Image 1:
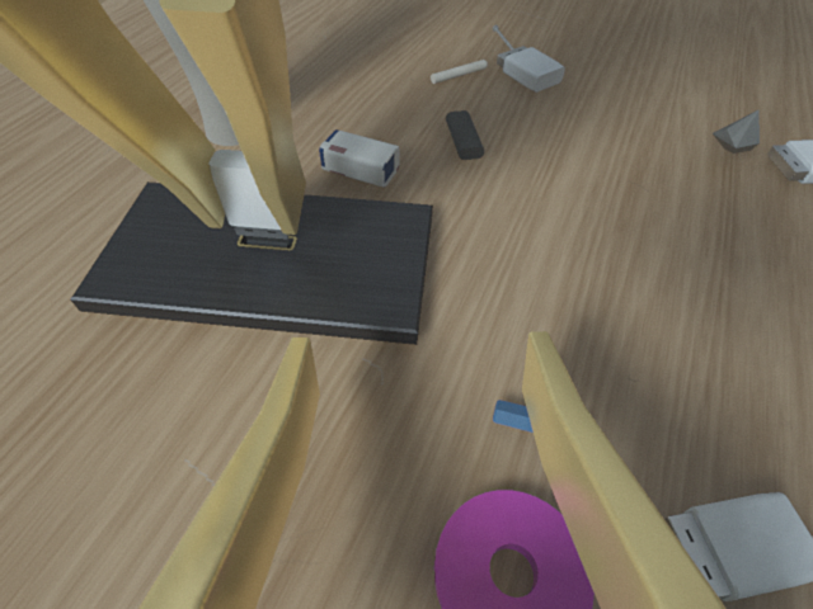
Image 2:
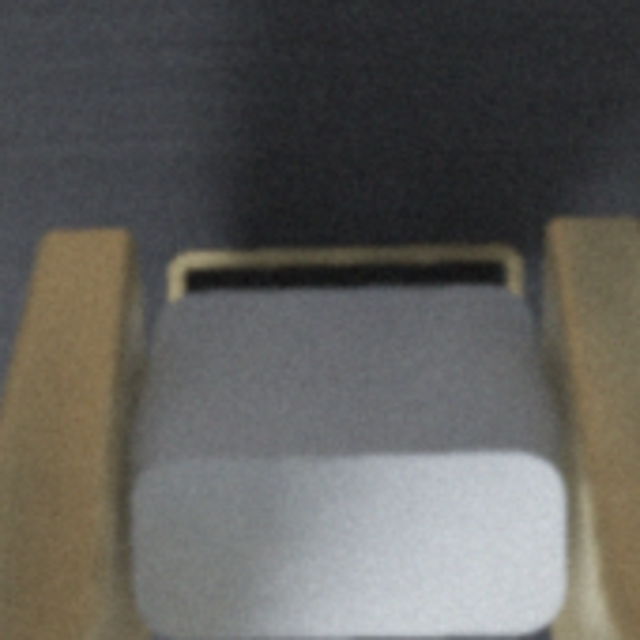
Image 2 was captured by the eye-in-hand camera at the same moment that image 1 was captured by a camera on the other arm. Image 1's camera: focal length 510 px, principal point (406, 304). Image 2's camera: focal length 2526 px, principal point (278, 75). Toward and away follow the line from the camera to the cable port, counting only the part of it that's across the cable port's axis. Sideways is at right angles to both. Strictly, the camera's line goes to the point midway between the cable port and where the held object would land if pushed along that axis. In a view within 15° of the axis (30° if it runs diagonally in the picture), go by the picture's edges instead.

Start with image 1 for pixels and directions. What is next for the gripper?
It's lined up and straight, so push it straight in.
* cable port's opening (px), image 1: (267, 241)
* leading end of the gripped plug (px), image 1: (264, 232)
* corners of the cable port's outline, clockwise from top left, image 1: (243, 233), (294, 238), (291, 248), (239, 244)
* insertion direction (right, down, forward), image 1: [-0.01, 0.61, 0.79]
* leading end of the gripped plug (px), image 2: (344, 329)
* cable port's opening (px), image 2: (345, 306)
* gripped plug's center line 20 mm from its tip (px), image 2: (346, 446)
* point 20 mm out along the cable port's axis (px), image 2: (349, 416)
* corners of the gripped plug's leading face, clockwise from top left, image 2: (179, 292), (507, 284), (508, 367), (183, 374)
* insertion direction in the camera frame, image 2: [0.02, -0.22, 0.98]
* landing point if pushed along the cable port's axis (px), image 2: (343, 306)
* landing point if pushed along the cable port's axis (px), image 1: (266, 241)
